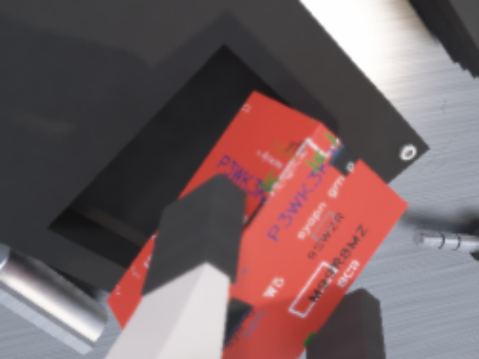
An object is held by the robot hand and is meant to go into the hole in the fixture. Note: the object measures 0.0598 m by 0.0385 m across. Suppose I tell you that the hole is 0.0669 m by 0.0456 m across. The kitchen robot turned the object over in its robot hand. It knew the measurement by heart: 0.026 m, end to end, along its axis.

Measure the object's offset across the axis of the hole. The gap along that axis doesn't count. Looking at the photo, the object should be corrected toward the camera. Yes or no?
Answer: Yes

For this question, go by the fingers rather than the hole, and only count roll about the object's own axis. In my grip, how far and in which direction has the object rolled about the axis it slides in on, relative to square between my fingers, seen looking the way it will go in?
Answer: 5° counterclockwise

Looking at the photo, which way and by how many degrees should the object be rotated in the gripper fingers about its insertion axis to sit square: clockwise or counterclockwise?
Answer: clockwise, 5°

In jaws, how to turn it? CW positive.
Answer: +5°

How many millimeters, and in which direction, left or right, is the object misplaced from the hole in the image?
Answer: 7 mm, right

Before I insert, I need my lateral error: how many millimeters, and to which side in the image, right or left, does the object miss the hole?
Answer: 7 mm, right

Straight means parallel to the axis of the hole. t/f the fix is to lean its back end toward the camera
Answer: false

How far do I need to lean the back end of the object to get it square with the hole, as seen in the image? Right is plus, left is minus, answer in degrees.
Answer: -19°

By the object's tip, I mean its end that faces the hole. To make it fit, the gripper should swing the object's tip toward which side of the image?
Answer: Right

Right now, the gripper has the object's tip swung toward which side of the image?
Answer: Left
